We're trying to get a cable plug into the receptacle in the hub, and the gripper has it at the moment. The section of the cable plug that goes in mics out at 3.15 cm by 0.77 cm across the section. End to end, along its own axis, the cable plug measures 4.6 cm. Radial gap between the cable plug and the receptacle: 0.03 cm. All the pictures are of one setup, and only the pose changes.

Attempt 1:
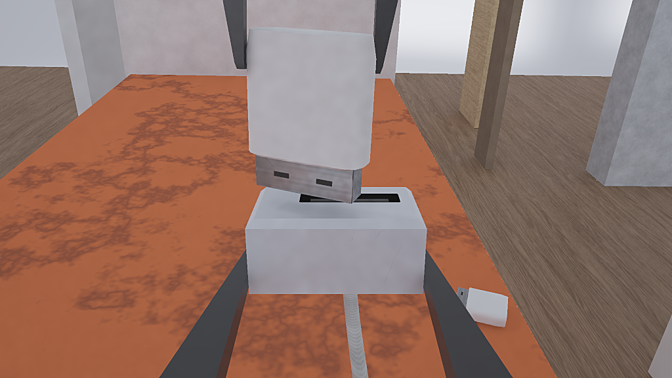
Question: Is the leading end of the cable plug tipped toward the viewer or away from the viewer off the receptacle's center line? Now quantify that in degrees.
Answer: away, 3 degrees
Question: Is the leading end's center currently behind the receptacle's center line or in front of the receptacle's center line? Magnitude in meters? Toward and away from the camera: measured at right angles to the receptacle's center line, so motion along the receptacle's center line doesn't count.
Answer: in front, 0.0091 m
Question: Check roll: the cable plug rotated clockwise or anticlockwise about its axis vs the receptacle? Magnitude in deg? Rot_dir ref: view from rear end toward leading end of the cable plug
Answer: clockwise, 22 degrees
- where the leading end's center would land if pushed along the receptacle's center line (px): [308, 208]
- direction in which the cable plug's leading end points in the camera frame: [-0.03, 0.93, 0.38]

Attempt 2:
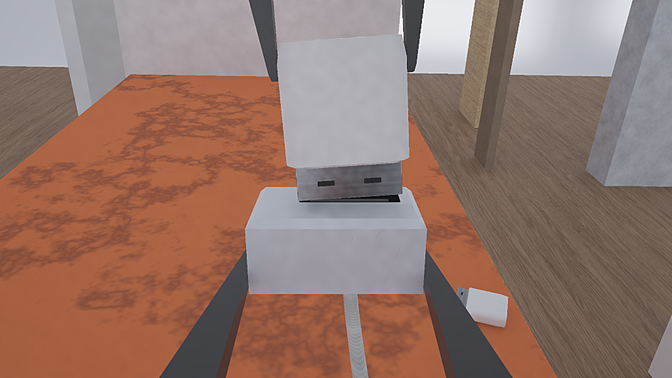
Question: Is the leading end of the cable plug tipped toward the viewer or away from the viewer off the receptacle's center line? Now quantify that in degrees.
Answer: toward, 2 degrees
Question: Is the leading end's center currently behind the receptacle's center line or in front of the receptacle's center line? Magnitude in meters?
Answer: in front, 0.0075 m
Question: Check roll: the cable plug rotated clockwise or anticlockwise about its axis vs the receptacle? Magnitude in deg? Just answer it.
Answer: anticlockwise, 1 degree
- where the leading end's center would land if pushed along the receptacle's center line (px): [349, 206]
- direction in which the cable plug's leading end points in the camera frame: [0.07, 0.95, 0.29]

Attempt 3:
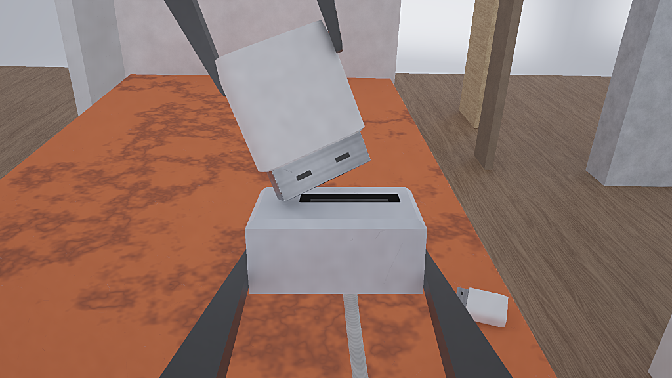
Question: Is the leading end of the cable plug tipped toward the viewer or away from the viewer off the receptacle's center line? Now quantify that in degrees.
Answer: toward, 5 degrees
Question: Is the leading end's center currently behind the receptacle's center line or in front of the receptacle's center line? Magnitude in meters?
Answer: 0.0000 m
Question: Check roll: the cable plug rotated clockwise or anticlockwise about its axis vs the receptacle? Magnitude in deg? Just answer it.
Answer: anticlockwise, 24 degrees
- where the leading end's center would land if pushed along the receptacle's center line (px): [325, 197]
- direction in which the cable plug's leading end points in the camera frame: [0.36, 0.90, 0.23]
